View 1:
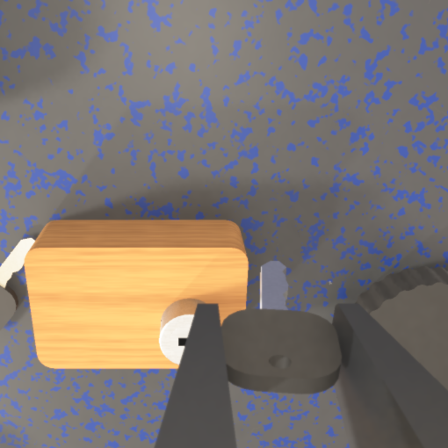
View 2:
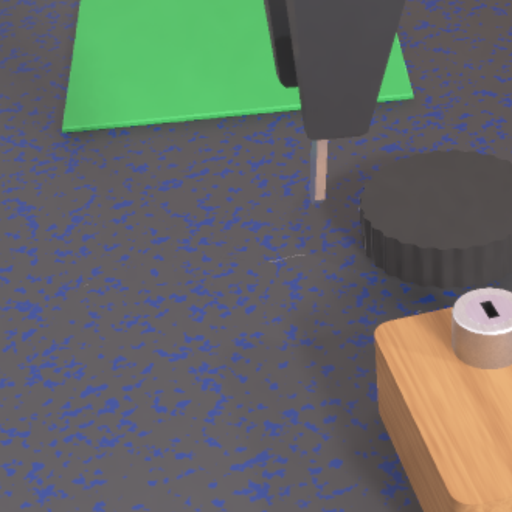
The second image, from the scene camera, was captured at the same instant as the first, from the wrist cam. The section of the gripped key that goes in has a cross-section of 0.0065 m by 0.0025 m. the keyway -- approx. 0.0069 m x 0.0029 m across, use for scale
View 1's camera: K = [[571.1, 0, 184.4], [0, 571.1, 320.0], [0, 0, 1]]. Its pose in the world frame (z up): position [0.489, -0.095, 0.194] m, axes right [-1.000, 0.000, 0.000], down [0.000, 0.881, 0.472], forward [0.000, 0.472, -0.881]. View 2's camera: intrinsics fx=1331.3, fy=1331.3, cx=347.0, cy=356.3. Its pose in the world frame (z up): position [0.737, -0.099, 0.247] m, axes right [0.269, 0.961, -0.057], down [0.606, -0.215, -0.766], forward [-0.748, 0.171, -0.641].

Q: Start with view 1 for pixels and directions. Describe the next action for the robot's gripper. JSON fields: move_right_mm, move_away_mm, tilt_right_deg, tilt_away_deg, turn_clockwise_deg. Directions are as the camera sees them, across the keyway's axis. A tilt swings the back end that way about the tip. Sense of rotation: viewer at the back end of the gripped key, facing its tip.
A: {"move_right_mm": -25.6, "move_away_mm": 34.5, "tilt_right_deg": 7, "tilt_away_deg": -4, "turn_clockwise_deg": 0}
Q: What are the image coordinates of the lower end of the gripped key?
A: [274, 265]
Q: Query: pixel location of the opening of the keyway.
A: [189, 341]
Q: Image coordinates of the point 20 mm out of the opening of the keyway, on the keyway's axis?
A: [189, 377]
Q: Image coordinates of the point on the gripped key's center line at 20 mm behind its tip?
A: [276, 309]
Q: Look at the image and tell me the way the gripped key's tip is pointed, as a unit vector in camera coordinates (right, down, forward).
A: [0.11, -0.54, 0.83]
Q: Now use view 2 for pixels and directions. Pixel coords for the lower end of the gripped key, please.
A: [316, 201]
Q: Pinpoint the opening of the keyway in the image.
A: [489, 309]
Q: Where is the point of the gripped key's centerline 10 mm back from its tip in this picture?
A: [317, 168]
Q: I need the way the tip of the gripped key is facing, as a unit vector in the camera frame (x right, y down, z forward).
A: [-0.05, 0.71, 0.70]
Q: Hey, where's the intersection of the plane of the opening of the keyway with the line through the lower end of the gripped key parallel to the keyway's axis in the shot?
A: [324, 295]
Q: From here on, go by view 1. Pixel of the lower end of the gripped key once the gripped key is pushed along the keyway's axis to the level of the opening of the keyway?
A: [260, 225]
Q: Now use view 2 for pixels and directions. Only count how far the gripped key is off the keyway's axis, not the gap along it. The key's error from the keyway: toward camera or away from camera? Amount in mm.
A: Away from camera, 8 mm.
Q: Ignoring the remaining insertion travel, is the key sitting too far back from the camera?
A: Yes.
